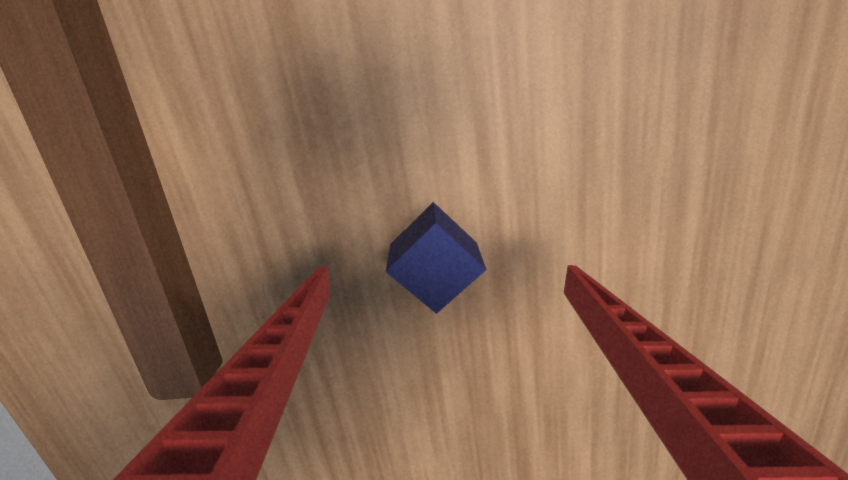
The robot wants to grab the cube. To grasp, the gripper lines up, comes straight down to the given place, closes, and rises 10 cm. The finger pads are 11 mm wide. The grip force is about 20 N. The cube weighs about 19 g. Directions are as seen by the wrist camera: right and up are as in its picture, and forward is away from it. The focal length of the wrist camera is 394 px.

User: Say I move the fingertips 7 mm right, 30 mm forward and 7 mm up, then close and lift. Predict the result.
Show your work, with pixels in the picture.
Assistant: Open fingertips: (362, 258) and (557, 257)
Their height above the table: 8 mm
Way in: clear.
The fingers overlap it by 19 mm from their tips.
Width at the pads: 38 mm
Once gripped, the pads press on it head-on.
Weight: about 19 g
Center of mass: (434, 256), 3 mm horizontally from the middle of where it's gripped
The pads can hold that.
Answer: It's held firmly, and lifts cleanly.
